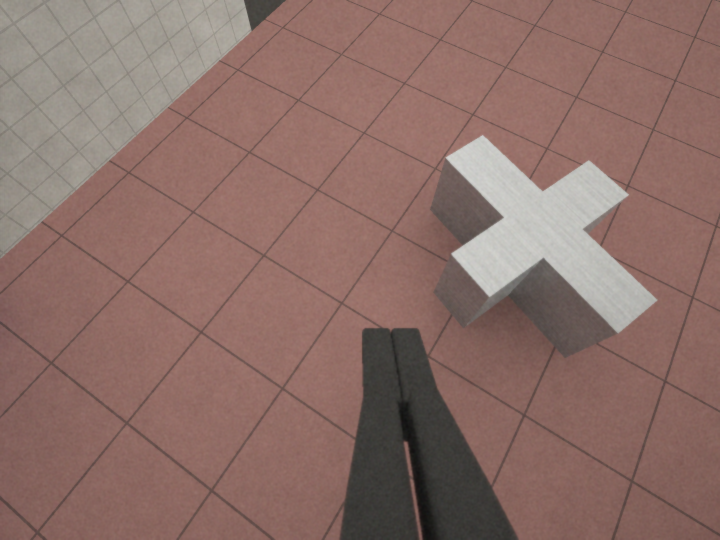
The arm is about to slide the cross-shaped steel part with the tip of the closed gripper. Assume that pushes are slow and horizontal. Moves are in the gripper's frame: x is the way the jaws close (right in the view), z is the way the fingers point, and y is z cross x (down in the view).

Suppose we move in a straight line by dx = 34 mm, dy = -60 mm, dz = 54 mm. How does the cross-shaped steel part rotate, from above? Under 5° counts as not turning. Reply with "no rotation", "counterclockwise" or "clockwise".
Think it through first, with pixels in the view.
The push goes from (390, 344) to (470, 138).
In the view, it goes mostly up.
The center of mass is at (524, 247). Projected to the push's height, it's at (536, 231).
The push's line passes left of the center of mass.
Pushing up, left of the center of mass, turns it clockwise.
Answer: clockwise
